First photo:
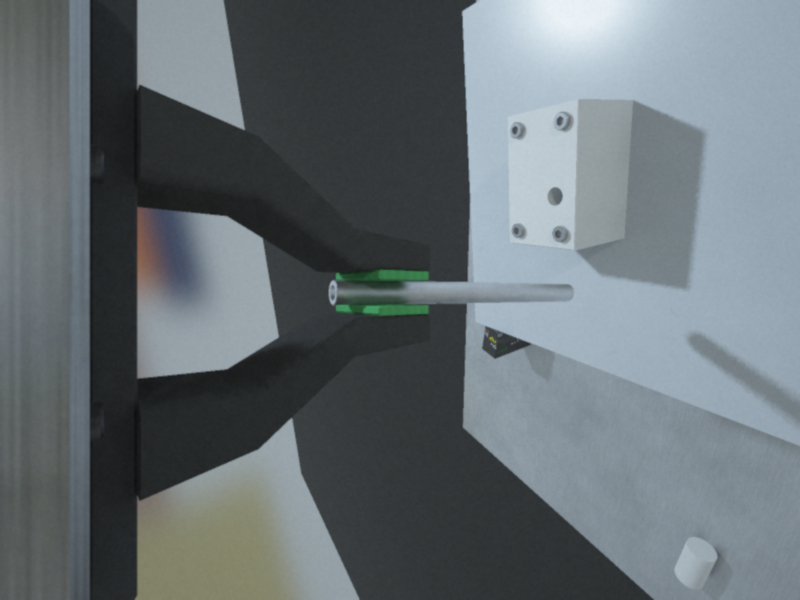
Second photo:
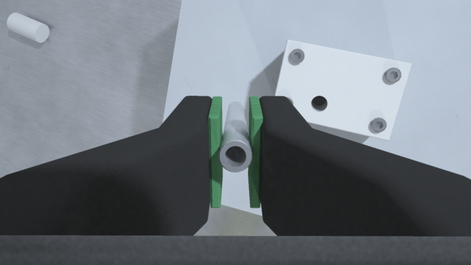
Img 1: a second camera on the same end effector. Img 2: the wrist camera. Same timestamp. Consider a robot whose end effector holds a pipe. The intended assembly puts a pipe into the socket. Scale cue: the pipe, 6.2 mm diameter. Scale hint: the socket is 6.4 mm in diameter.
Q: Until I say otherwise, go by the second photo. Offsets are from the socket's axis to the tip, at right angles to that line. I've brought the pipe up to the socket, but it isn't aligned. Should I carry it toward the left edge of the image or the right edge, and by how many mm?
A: The right edge, 33 mm

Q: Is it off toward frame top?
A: No

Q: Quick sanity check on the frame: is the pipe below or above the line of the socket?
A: Below

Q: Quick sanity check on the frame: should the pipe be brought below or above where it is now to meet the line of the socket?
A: Above

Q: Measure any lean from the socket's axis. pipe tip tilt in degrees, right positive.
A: -12

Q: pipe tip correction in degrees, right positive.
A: 12

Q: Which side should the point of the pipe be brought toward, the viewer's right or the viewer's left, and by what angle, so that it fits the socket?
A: The viewer's right, 12°
